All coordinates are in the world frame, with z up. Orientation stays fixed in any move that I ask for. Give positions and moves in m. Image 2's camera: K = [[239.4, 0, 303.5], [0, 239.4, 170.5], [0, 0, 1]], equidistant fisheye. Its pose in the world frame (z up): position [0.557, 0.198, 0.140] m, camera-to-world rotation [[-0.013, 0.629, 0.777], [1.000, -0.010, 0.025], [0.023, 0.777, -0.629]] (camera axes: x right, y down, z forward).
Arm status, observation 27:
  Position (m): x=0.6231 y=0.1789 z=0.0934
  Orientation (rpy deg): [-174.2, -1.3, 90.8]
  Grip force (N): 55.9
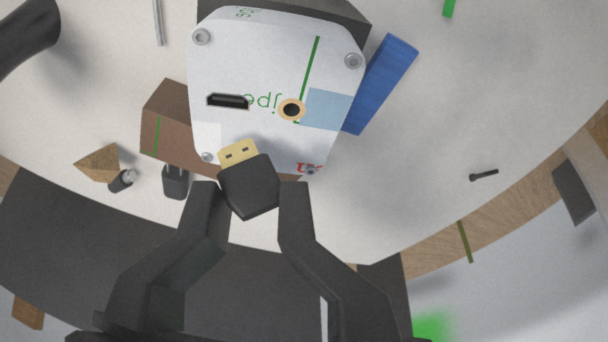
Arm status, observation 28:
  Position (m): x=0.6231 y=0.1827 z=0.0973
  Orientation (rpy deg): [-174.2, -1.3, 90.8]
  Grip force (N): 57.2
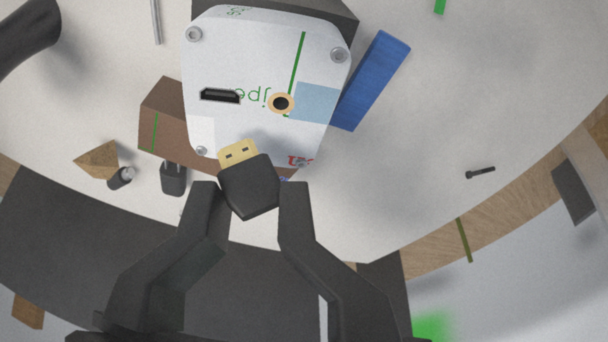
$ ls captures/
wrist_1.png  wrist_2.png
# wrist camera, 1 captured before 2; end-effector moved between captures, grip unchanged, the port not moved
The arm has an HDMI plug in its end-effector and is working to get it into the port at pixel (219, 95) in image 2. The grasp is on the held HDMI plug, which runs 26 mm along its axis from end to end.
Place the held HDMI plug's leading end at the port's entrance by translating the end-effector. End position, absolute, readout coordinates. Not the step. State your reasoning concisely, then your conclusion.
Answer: Now at x=0.6231 y=0.1827 z=0.0973
Move by x=-0.0147 y=-0.0050 z=-0.0113
x: 0.6231 - 0.0147 = 0.6084
y: 0.1827 - 0.0050 = 0.1777
z: 0.0973 - 0.0113 = 0.0860
=> x=0.6084 y=0.1777 z=0.0860
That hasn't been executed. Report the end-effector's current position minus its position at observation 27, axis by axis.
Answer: x=0.0000 y=0.0038 z=0.0039
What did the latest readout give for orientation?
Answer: [-174.2, -1.3, 90.8]
